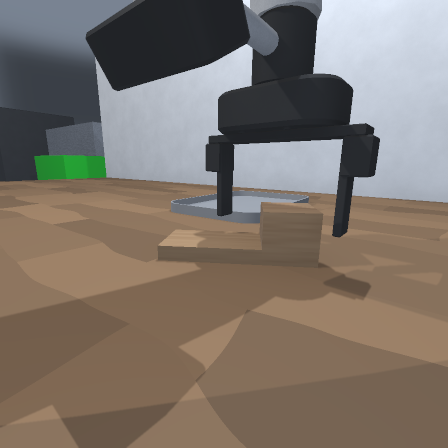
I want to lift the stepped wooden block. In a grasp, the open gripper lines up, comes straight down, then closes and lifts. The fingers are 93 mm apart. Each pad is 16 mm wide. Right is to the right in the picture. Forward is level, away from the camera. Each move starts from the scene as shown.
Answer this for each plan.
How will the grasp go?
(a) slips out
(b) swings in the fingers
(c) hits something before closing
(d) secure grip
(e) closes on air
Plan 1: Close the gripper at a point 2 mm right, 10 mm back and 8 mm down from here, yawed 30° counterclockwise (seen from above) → d
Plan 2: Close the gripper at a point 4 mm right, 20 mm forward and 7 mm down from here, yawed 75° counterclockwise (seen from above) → a
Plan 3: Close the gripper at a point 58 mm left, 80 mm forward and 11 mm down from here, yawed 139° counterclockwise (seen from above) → e
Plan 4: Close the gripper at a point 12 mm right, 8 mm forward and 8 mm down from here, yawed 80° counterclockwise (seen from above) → d
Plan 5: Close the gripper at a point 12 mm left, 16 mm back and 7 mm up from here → a
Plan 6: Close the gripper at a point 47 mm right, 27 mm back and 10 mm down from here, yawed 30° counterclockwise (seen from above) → c
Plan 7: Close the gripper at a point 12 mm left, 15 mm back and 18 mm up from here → e
